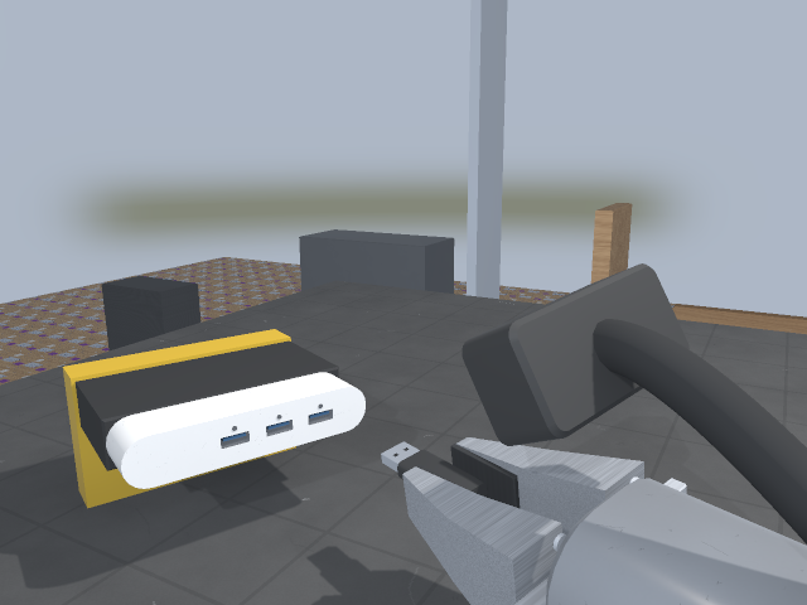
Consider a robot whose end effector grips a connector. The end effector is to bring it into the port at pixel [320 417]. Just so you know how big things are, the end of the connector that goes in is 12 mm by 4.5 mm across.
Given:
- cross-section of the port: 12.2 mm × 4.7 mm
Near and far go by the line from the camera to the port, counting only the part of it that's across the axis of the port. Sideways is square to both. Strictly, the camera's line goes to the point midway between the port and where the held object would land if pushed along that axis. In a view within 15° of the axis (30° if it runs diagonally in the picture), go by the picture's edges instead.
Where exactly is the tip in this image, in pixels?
(393, 451)

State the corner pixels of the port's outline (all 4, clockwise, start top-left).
(308, 415), (332, 408), (333, 418), (308, 425)

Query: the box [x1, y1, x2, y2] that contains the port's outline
[308, 408, 333, 425]

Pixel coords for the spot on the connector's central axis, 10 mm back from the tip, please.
(408, 461)

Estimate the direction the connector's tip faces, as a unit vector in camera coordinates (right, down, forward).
[-0.62, -0.19, 0.76]

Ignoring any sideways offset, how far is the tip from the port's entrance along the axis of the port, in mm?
40 mm

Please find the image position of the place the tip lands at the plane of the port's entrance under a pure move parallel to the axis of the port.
(342, 419)

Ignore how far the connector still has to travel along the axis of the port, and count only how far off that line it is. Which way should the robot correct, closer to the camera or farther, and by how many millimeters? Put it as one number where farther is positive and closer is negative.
-11 mm

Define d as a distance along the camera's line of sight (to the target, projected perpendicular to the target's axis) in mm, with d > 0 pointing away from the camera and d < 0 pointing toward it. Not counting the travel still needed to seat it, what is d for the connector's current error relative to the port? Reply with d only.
11

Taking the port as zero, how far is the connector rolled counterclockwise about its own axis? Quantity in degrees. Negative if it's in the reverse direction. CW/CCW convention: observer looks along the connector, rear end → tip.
9

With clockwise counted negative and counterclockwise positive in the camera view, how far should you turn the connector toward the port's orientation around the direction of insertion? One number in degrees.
-9°
